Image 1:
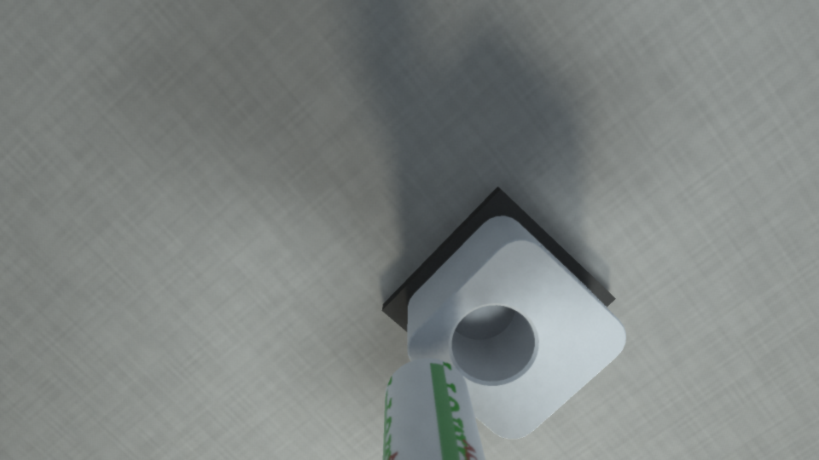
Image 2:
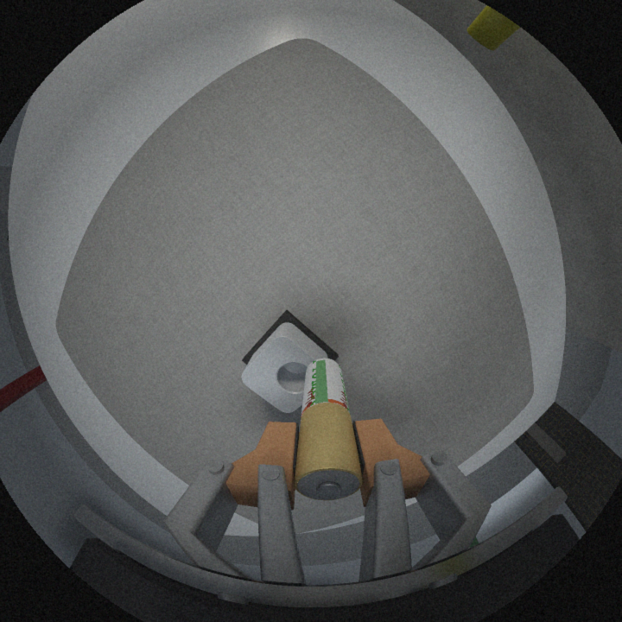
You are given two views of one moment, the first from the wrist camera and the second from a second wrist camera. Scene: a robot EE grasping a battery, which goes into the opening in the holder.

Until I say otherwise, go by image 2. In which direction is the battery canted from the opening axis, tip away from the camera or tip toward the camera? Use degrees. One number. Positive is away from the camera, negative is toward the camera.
+1
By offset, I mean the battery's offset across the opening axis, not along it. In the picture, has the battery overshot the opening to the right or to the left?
It has overshot to the right.
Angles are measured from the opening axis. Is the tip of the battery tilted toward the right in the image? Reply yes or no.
yes
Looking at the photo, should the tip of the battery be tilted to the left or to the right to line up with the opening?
To the left.
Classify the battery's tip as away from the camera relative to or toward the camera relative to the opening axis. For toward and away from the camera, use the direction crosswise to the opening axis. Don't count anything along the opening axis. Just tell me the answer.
Toward
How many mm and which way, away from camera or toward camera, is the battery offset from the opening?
8 mm toward the camera.
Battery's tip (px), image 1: (426, 394)
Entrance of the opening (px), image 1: (493, 345)
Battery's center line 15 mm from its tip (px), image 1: (431, 439)
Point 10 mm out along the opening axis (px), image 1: (501, 367)
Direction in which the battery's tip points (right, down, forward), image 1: [-0.03, -0.25, 0.97]
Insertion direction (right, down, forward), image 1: [0.00, -0.24, 0.97]
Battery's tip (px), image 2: (323, 374)
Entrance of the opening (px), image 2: (294, 378)
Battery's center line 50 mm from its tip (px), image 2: (327, 448)
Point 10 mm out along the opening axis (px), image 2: (292, 388)
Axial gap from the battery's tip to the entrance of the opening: 8 mm
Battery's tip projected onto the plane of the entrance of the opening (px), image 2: (323, 366)
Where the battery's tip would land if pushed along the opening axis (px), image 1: (425, 375)
